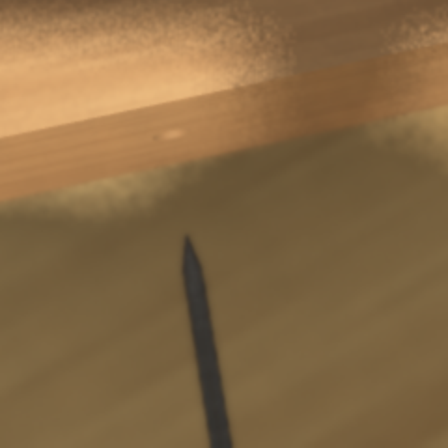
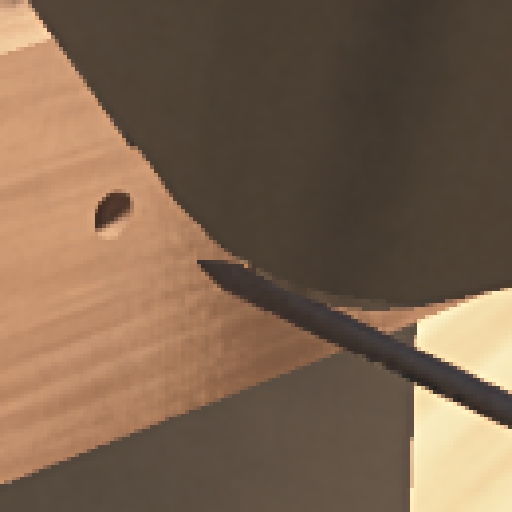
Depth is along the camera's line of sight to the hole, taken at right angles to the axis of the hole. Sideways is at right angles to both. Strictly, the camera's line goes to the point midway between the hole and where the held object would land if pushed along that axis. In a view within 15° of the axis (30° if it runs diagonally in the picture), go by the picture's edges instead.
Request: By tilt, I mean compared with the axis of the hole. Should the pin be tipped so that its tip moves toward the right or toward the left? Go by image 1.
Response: Its tip should move toward the left.
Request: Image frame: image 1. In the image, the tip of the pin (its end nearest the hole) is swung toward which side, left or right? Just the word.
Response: right
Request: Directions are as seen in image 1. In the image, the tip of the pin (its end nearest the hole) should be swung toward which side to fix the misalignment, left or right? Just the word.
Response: left
